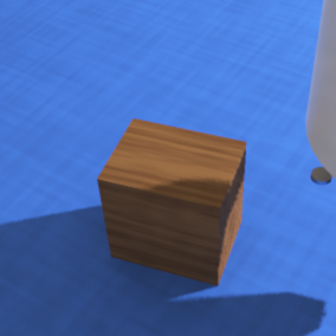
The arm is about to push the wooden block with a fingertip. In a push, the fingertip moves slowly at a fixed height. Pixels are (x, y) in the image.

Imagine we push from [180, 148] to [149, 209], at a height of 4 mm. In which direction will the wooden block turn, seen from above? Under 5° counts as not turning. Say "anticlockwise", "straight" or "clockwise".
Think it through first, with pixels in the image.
In the image, it goes mostly down.
The center of mass is at [175, 202]. Projected to the push's height, it's at [177, 231].
The push's line passes left of the center of mass.
Pushing down, left of the center of mass, turns it counterclockwise.
Answer: anticlockwise
